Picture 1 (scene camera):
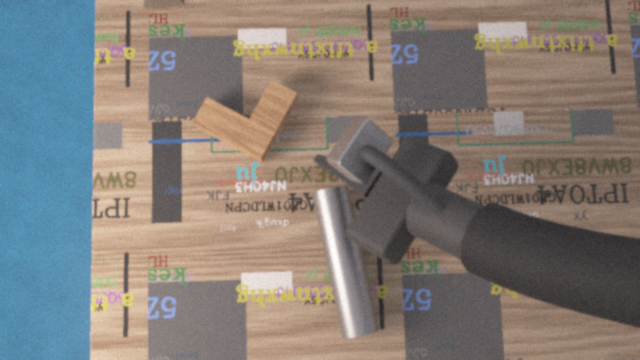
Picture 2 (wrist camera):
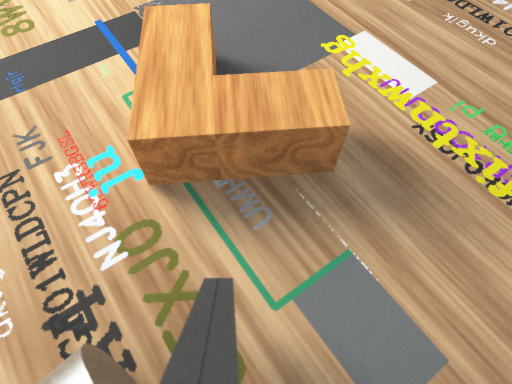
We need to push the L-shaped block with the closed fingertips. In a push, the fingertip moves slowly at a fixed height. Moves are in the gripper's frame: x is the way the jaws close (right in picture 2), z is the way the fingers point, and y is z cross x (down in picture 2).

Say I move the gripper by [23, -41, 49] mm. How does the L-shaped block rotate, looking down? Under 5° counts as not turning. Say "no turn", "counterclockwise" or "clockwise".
counterclockwise
